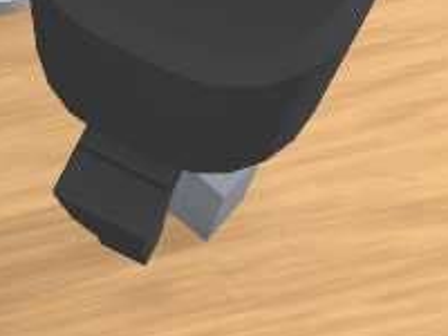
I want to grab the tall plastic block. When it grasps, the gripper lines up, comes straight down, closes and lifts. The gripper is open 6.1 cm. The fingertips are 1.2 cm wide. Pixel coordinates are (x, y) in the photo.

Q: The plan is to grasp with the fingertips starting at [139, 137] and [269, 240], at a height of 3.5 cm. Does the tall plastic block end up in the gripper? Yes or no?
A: Yes
